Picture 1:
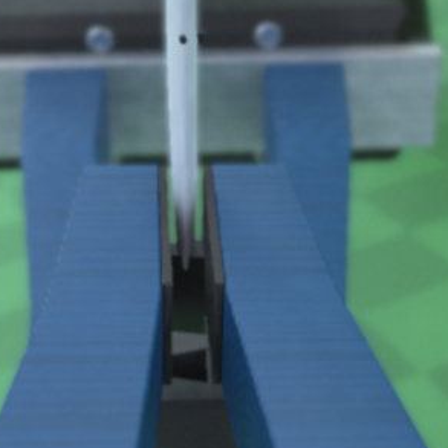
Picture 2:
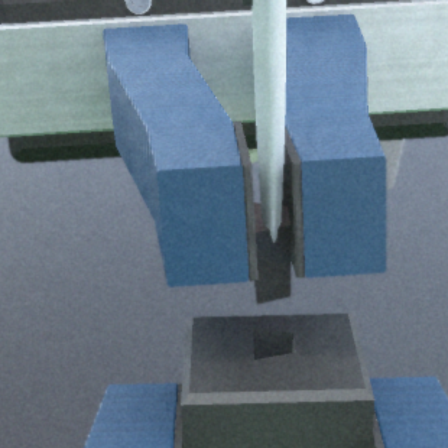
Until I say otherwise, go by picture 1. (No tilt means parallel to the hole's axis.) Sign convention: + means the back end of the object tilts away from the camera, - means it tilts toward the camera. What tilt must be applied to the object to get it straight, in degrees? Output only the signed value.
-7.6

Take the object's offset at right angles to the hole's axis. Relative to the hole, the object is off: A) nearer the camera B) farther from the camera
A

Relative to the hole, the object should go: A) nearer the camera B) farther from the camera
B

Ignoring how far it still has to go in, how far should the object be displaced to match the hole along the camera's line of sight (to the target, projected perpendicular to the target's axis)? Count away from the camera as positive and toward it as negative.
+1.3 mm
